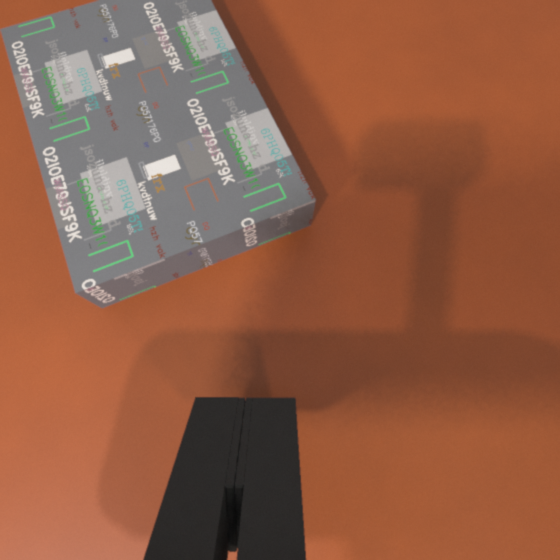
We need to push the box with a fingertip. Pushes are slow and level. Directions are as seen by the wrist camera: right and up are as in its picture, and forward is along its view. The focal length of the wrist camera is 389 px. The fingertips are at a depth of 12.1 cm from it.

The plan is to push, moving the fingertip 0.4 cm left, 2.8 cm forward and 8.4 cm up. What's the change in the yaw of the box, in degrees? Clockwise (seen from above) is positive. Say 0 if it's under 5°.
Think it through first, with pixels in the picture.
The push goes from (246, 425) to (242, 178).
In the picture, it goes mostly up.
The center of mass is at (153, 125). Projected to the push's height, it's at (148, 115).
The push's line passes right of the center of mass.
Pushing up, right of the center of mass, turns it counterclockwise.
Answer: -10

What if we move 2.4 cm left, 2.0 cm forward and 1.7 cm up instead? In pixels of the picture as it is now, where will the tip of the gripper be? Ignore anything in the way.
(186, 357)

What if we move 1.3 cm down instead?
(246, 466)

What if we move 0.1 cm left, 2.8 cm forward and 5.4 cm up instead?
(250, 258)
